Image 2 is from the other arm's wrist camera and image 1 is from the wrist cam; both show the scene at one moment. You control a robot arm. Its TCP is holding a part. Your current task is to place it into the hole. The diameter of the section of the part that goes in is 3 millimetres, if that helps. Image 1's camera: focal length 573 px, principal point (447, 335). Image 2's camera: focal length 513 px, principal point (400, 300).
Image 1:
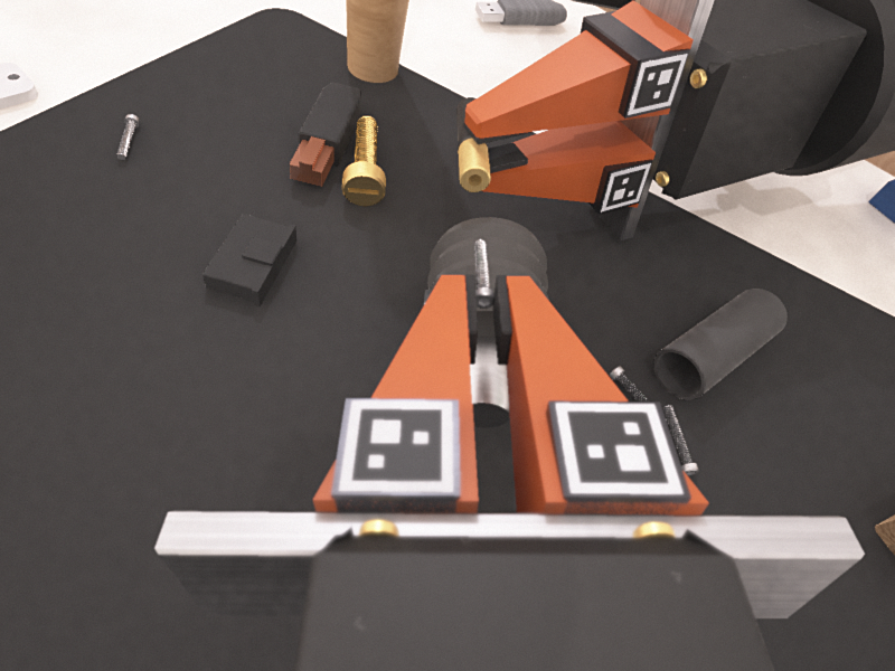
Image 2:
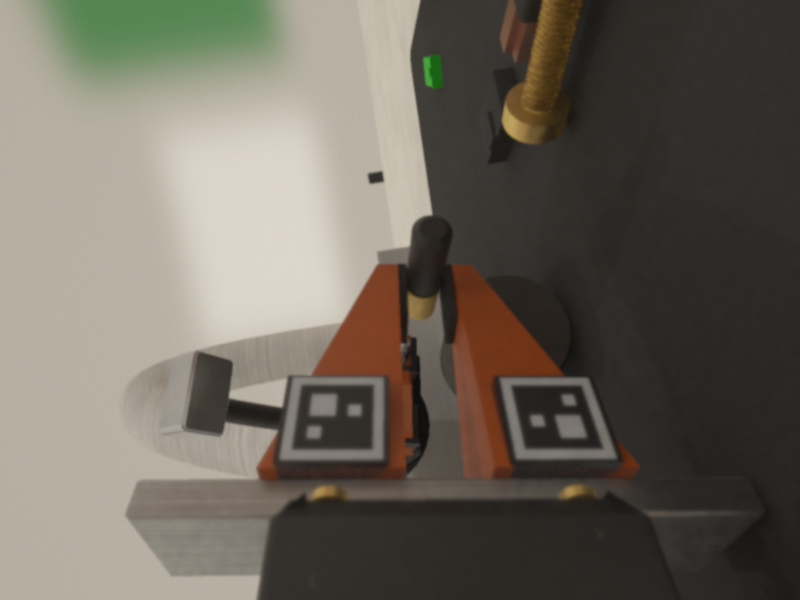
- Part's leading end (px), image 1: (480, 244)
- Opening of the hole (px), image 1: (475, 180)
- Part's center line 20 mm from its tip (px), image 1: (484, 298)
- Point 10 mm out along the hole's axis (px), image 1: (476, 202)
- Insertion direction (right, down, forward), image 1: [-0.01, -0.77, 0.64]
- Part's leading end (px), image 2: (406, 341)
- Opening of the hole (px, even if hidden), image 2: (418, 306)
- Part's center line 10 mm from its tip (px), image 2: (402, 351)
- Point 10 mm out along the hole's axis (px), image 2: (416, 320)
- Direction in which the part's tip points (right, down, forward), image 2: [0.13, -0.40, -0.90]
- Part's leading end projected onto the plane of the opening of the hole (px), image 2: (411, 305)
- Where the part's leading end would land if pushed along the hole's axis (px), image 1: (475, 174)
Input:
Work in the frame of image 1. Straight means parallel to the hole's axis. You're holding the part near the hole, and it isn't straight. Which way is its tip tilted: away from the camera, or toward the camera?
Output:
away
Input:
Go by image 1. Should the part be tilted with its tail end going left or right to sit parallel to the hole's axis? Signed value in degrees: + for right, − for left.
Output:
0
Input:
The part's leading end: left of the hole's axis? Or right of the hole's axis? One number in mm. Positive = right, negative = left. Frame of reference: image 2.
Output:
-2.0
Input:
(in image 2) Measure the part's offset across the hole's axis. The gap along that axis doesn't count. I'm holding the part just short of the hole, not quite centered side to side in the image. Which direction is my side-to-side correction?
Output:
Rightward.
